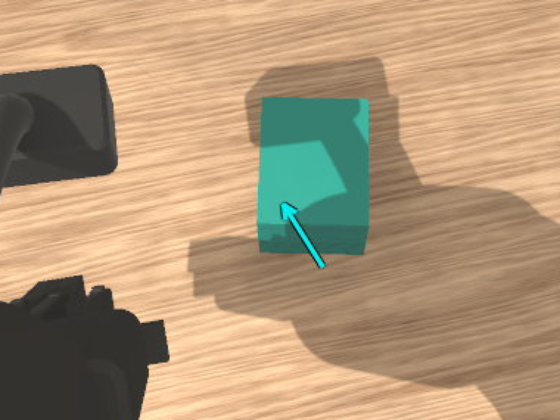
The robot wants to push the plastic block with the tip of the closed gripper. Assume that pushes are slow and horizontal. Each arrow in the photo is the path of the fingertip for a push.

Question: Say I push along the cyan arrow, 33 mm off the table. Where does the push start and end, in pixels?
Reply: From [321, 265] to [283, 205]

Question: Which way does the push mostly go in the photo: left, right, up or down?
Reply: up

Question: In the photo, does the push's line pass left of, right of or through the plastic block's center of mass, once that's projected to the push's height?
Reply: Left of it

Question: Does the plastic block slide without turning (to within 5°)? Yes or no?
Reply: No
